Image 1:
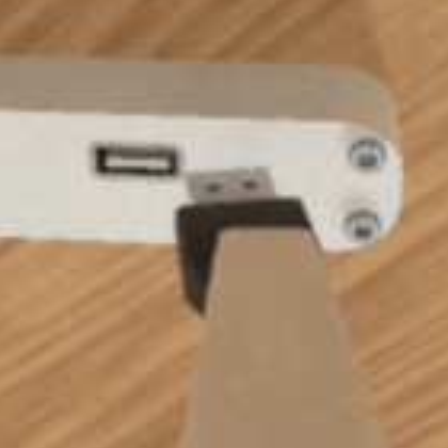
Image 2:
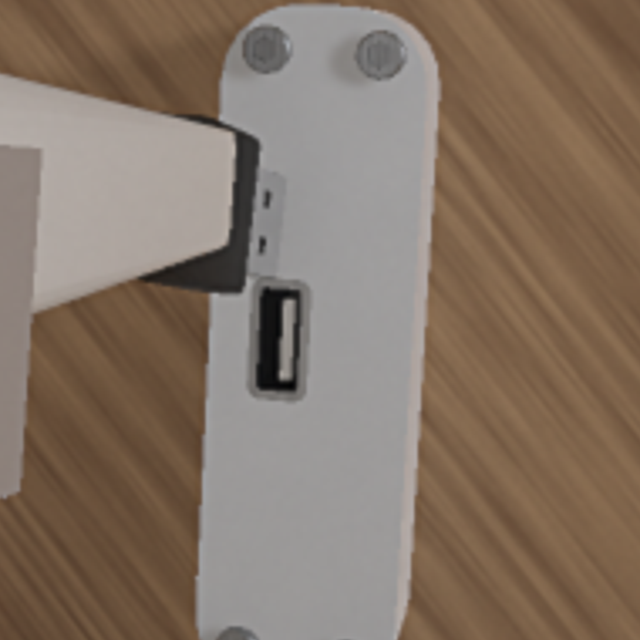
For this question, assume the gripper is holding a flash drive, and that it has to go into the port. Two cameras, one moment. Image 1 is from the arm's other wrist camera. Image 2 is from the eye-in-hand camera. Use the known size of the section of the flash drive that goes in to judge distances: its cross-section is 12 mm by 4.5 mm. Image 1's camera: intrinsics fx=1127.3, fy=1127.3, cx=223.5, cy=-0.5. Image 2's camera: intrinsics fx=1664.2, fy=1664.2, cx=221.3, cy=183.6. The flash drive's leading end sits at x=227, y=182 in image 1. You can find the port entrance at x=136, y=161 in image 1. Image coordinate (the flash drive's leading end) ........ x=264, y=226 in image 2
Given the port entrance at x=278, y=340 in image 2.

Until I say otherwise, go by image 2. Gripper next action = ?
Tilt the flash drive's back end 11 degrees right and 12 degrees down in the image, pivoting on its tip. Move the flash drive 1 mm right and 14 mm down in the image. Then push it straight in.
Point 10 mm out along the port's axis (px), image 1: x=126, y=204
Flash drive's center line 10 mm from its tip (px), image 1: x=236, y=215
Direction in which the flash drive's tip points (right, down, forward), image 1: [-0.13, -0.30, 0.94]
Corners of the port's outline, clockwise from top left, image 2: x=260, y=286, x=302, y=289, x=297, y=393, x=255, y=389
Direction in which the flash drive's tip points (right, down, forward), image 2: [0.39, 0.14, 0.91]
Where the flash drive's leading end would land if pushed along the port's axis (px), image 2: x=274, y=221
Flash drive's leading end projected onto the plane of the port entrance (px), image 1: x=229, y=158

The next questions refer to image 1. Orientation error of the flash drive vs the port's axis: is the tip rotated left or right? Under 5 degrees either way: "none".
Left

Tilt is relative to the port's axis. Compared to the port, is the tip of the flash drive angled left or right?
Left.
